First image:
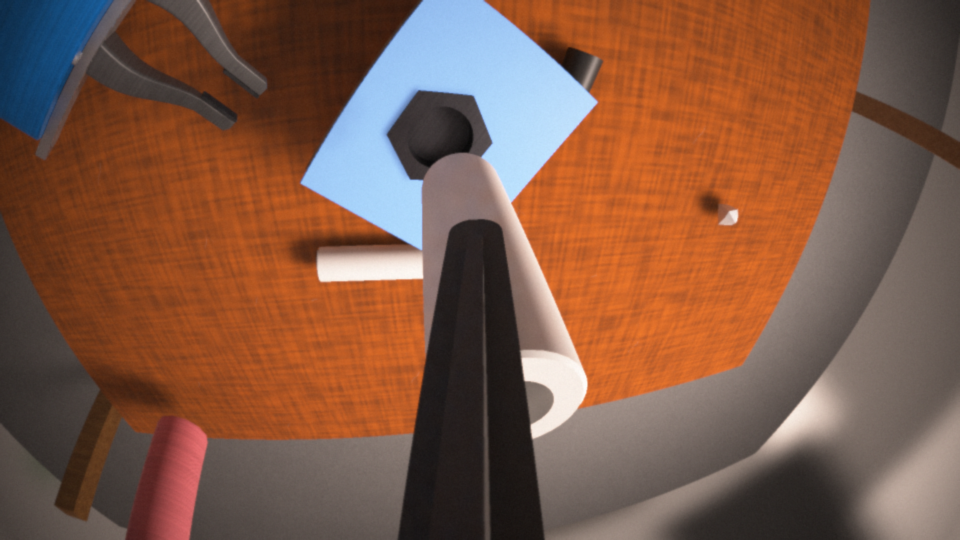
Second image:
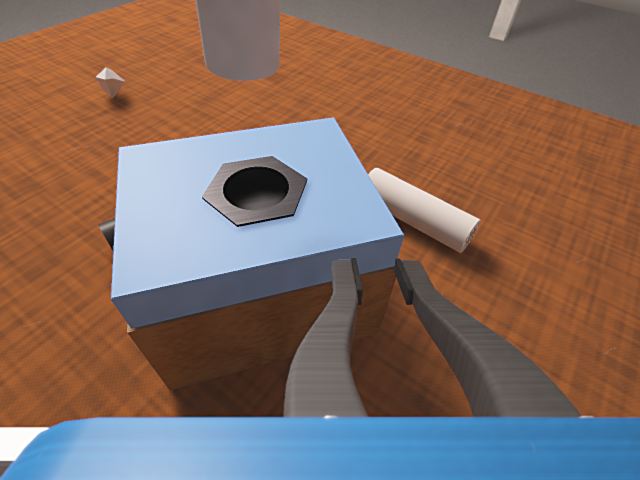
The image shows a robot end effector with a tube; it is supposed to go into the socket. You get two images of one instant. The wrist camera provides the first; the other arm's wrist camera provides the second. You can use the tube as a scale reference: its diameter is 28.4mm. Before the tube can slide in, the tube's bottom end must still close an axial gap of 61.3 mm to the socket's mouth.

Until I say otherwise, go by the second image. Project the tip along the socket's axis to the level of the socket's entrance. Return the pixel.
(257, 183)
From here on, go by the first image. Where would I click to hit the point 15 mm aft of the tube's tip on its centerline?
(465, 208)
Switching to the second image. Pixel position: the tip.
(242, 61)
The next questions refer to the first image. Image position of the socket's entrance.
(440, 138)
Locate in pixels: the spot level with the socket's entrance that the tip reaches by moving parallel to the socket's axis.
(443, 142)
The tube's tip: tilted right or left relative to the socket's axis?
right
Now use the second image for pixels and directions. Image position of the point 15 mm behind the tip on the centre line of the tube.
(239, 20)
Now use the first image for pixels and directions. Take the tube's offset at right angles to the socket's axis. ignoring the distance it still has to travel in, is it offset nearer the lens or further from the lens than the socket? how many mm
further from the lens, 2.7 mm
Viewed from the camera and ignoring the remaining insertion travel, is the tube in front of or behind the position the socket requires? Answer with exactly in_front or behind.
behind
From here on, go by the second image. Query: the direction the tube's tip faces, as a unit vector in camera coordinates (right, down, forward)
[-0.08, 0.63, 0.77]
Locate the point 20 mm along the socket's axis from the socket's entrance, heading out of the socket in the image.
(252, 154)
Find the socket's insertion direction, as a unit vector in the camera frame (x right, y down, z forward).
[-0.03, 0.65, 0.75]
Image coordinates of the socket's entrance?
(256, 187)
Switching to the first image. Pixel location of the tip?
(461, 190)
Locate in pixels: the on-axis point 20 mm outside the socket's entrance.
(444, 150)
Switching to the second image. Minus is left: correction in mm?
-0.7 mm
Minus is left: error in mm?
0.7 mm
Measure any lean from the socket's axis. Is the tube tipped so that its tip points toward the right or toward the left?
Its tip points toward the left.
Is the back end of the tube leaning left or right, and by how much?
Right, 2.6°
